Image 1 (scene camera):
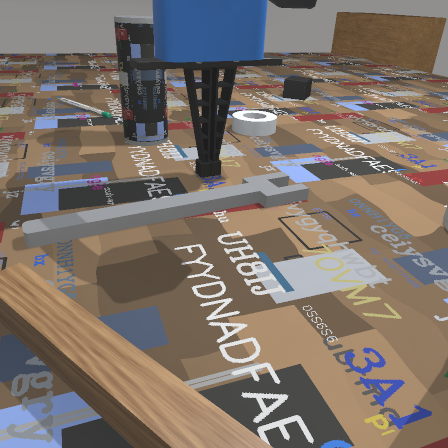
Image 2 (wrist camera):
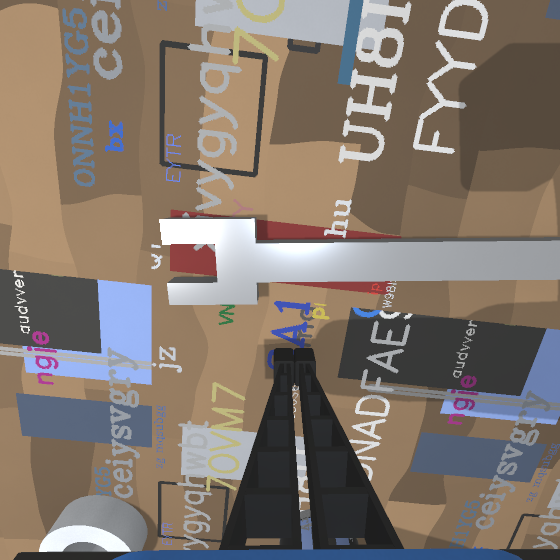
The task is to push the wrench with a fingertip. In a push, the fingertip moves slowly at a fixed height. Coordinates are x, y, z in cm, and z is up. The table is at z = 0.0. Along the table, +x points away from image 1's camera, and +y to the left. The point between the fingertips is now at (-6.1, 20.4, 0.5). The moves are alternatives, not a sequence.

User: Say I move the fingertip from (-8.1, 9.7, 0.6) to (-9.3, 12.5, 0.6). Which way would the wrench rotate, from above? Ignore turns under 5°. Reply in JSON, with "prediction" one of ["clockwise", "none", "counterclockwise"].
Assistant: {"prediction": "none"}

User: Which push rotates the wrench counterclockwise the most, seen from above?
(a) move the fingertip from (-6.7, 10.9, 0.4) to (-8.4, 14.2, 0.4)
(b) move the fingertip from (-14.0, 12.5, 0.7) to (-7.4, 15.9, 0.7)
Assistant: (b)

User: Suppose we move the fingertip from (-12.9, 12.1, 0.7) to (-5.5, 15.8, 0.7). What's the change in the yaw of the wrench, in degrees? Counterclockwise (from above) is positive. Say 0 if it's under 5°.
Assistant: 27

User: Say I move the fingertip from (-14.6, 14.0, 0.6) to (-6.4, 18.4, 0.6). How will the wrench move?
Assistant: It slides, and turns counterclockwise by about 30° (seen from above).

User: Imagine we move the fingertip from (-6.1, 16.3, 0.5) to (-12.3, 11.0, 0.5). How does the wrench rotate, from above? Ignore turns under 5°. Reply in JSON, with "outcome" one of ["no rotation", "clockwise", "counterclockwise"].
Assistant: {"outcome": "clockwise"}

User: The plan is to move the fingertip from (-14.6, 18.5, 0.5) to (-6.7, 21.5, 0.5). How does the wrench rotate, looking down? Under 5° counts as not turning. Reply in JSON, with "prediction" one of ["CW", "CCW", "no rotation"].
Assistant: {"prediction": "CCW"}

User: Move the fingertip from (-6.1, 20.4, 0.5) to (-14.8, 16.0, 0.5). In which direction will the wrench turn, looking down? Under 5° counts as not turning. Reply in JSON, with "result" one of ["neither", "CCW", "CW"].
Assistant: {"result": "CW"}

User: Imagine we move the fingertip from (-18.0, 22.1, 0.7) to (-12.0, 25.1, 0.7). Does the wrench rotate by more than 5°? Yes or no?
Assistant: Yes

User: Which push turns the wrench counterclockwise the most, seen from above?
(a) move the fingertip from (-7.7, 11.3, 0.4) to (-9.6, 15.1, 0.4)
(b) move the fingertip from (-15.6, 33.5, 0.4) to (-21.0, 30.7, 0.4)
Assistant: (b)
